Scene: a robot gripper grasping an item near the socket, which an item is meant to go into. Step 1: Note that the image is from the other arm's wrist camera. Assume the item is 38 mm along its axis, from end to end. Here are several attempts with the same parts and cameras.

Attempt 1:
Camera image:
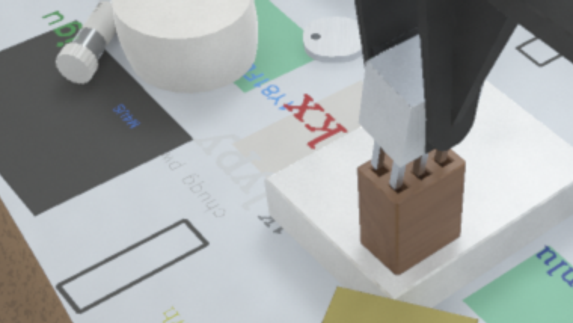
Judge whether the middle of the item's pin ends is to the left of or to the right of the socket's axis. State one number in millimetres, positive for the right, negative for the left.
-1
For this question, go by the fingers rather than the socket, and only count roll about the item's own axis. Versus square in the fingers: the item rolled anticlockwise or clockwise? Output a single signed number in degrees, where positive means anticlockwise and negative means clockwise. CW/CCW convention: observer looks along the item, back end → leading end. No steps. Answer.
0
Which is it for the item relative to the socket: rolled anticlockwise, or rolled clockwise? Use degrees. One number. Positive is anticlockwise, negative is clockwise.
0
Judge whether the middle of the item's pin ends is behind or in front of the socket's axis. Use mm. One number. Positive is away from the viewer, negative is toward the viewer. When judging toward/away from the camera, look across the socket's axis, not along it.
-2
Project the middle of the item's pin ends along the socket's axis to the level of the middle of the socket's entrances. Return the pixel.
(408, 168)
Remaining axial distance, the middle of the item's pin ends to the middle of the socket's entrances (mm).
3 mm

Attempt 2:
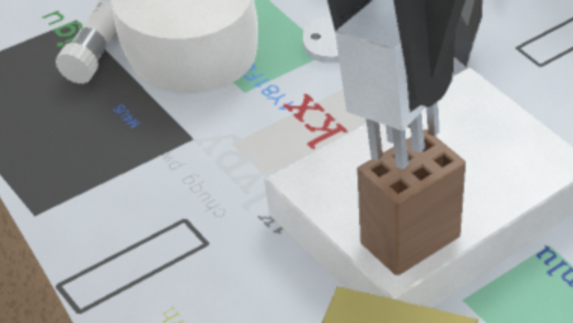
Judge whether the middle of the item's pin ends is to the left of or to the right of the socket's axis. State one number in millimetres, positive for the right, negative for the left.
-2
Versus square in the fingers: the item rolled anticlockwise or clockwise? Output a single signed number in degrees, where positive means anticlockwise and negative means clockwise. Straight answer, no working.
9
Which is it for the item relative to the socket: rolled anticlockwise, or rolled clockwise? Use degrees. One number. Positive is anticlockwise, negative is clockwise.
18
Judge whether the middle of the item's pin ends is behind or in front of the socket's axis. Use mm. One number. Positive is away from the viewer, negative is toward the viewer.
-2
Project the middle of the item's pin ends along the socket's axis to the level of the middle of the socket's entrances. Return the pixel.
(405, 168)
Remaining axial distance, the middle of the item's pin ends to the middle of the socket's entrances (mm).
9 mm

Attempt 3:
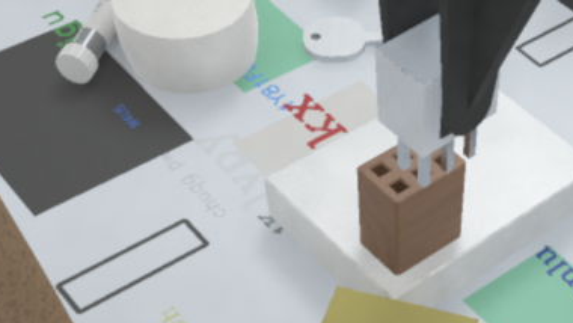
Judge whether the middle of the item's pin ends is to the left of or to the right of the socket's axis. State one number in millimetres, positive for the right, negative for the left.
7
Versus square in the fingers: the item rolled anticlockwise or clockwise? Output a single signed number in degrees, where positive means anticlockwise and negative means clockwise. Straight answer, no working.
0
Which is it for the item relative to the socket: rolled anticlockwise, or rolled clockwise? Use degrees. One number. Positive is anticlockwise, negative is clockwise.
0
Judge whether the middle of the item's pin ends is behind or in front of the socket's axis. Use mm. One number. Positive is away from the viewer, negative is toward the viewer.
-8
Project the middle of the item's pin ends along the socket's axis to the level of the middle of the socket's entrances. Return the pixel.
(435, 186)
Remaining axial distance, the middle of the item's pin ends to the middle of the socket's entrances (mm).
10 mm

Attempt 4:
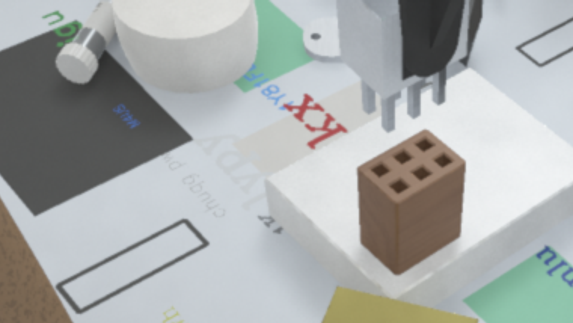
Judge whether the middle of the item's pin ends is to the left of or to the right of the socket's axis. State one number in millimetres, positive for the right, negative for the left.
-2
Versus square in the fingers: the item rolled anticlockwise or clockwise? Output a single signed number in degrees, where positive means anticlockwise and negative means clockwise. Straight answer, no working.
0
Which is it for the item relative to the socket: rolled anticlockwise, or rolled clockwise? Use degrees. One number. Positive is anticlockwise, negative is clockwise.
-2
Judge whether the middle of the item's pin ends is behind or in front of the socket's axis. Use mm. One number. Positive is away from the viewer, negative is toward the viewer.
-6
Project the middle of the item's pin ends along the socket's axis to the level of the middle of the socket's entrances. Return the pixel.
(403, 179)
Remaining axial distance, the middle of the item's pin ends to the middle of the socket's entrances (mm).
26 mm

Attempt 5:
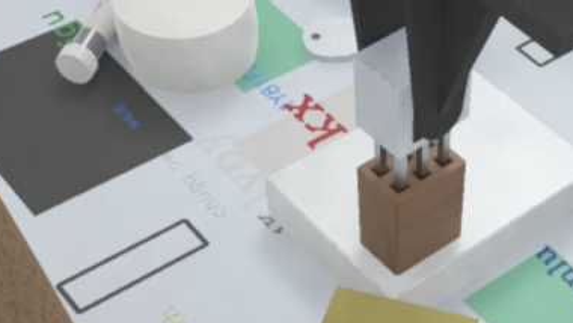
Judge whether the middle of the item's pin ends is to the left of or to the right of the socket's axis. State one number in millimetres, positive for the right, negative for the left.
0
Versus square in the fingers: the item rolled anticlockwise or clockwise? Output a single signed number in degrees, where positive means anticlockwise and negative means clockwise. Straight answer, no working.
3
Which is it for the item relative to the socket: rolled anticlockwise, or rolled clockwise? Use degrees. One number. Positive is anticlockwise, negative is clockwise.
2
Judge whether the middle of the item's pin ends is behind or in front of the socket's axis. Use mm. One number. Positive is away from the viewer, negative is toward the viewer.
0
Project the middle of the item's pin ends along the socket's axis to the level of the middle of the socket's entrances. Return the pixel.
(412, 164)
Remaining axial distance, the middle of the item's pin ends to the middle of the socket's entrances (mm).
0 mm

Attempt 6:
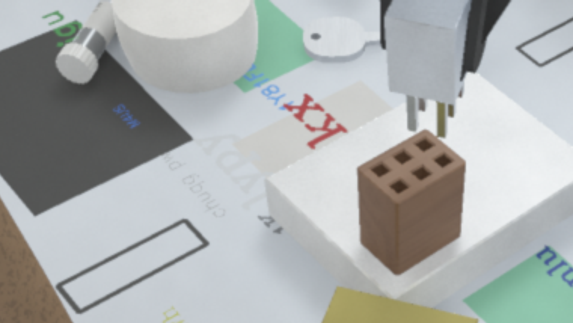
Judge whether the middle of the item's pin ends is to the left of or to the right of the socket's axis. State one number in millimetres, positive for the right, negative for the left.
6
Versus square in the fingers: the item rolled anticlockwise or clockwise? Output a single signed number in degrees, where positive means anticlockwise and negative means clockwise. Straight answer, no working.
0
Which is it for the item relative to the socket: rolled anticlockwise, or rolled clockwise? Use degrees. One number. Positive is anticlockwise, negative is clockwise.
32
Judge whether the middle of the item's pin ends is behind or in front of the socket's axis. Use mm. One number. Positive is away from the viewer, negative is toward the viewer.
5
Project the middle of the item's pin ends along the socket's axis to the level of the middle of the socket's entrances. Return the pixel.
(434, 153)
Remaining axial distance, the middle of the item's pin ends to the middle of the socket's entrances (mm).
15 mm

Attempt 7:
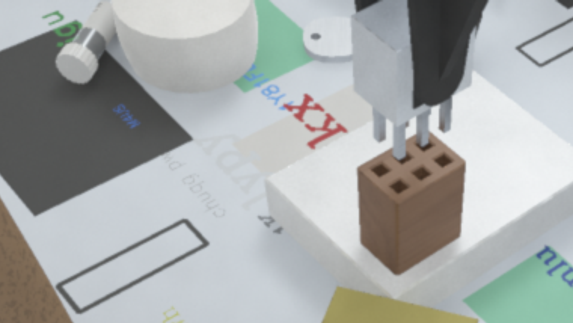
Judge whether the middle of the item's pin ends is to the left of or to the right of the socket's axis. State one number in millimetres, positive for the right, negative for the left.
0
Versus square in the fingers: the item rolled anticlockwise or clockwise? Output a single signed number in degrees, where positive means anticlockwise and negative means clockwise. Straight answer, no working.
0
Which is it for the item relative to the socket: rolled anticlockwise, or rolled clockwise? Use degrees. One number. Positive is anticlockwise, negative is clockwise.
0
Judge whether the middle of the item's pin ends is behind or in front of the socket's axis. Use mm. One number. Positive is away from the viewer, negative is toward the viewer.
0
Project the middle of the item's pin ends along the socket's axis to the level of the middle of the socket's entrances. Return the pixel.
(411, 164)
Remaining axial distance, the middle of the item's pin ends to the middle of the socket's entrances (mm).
11 mm

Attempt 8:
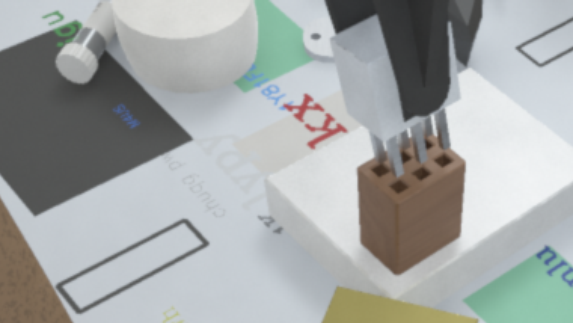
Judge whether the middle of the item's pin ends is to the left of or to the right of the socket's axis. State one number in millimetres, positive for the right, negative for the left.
0
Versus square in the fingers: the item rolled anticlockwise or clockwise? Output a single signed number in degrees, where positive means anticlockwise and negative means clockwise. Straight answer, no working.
-5
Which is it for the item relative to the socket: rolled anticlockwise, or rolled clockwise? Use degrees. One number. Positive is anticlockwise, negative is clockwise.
-4
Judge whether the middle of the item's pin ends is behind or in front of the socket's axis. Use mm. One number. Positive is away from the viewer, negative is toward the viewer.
0
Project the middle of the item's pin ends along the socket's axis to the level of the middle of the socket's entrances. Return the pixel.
(413, 163)
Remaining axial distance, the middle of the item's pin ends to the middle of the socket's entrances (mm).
4 mm
